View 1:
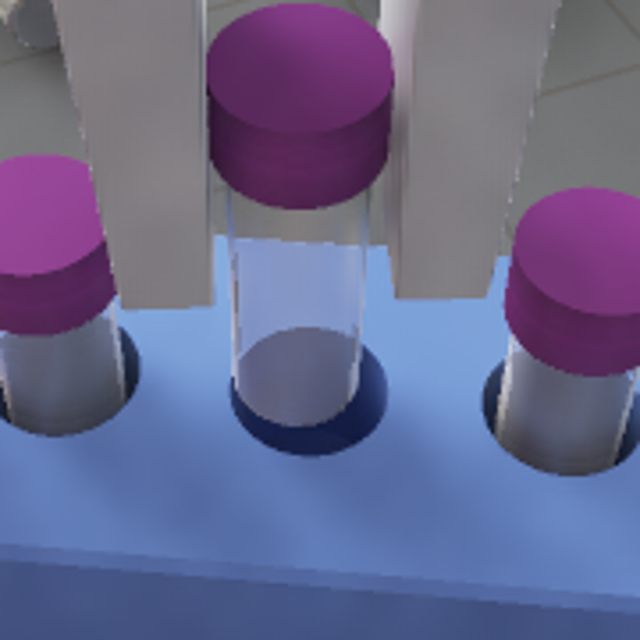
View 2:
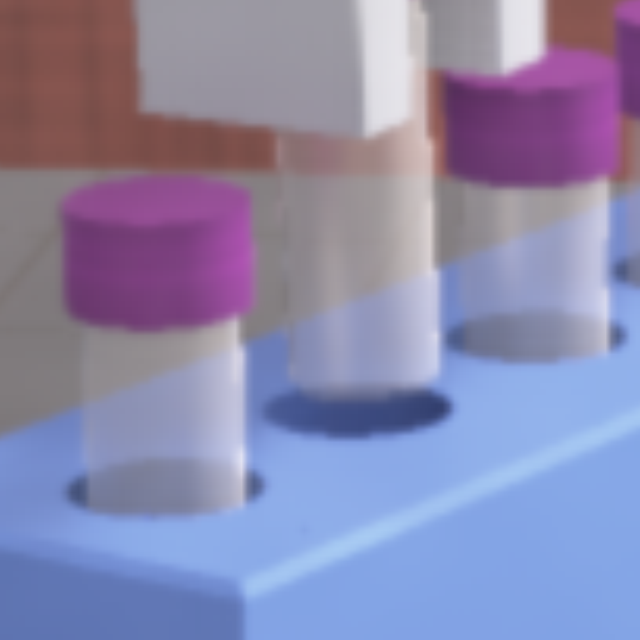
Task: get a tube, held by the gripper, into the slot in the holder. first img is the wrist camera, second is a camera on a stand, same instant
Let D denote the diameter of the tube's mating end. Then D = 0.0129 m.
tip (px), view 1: (296, 378)
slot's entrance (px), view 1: (309, 389)
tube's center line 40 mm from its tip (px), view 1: (299, 100)
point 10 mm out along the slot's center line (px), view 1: (310, 329)
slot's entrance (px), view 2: (357, 409)
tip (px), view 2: (364, 383)
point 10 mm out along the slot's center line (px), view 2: (354, 297)
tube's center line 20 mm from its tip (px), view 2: (353, 157)
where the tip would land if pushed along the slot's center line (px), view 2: (365, 405)
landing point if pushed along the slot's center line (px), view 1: (296, 389)

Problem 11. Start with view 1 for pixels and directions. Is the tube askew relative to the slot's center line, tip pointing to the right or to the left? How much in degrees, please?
0°

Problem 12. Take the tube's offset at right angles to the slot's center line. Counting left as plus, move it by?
-1.4 mm

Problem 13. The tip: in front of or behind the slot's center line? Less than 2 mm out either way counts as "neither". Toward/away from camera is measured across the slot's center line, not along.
neither

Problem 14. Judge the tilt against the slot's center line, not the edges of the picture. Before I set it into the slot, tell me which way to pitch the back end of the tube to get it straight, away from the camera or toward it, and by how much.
Away from the camera by 2°

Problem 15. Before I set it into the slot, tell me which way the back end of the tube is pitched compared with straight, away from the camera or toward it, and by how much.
Toward the camera by 2°

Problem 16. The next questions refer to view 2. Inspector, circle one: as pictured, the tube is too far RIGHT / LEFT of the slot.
Right
